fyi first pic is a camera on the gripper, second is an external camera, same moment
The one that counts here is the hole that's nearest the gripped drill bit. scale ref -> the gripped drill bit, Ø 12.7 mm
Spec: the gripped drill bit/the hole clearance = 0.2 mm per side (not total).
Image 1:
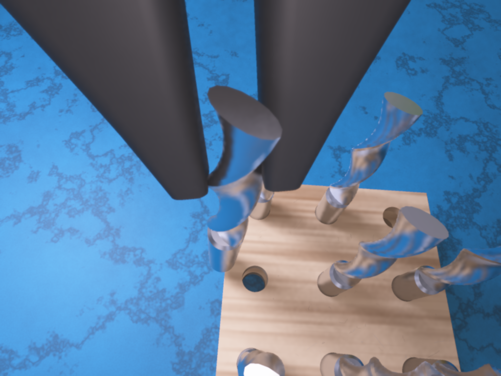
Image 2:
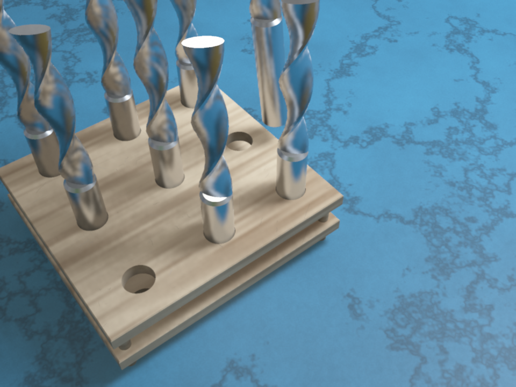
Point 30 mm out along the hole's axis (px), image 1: (259, 265)
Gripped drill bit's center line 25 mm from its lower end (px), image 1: (223, 248)
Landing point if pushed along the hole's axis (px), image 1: (222, 263)
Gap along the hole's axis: 8.6 mm
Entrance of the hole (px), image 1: (255, 278)
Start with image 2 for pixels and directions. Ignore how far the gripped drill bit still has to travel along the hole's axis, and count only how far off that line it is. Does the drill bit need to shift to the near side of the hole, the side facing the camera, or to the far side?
near
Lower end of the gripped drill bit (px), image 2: (276, 119)
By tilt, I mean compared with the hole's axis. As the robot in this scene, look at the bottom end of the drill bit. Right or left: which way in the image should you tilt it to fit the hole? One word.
left
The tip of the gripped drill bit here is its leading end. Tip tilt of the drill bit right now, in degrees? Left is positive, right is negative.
-5.1°
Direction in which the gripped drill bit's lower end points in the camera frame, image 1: [-0.11, 0.36, 0.93]
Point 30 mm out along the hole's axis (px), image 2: (236, 90)
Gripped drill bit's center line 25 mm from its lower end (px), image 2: (271, 76)
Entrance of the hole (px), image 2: (238, 141)
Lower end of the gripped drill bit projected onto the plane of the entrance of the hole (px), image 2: (275, 133)
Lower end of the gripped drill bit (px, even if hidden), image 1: (222, 259)
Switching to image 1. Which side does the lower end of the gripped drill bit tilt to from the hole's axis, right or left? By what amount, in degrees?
3.7 degrees left
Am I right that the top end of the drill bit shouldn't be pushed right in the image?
Yes
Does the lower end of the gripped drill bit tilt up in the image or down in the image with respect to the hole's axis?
Up
